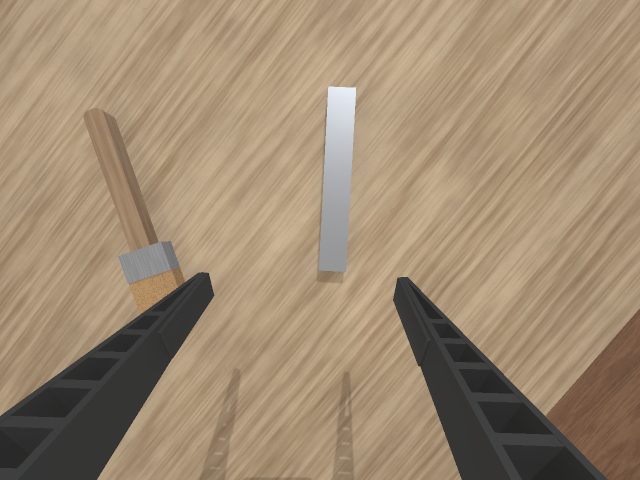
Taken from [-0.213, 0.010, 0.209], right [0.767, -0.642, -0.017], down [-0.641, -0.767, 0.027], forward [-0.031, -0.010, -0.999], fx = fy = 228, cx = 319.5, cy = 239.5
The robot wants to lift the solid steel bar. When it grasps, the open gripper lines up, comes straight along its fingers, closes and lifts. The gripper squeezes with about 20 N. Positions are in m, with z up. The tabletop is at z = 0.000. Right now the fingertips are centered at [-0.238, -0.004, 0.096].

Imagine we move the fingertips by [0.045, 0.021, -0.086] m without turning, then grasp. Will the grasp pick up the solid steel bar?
Yes

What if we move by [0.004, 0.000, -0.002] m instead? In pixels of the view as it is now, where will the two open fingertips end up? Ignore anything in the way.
[219, 278] and [400, 282]

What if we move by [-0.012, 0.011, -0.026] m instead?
[206, 274] and [355, 277]

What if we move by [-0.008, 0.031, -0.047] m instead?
[208, 243] and [337, 245]

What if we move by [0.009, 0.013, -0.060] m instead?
[248, 246] and [368, 249]

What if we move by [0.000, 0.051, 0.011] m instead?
[127, 203] and [329, 207]

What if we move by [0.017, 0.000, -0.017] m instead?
[248, 259] and [407, 263]

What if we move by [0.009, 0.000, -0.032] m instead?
[246, 264] and [390, 267]

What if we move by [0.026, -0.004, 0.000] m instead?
[257, 257] and [441, 261]
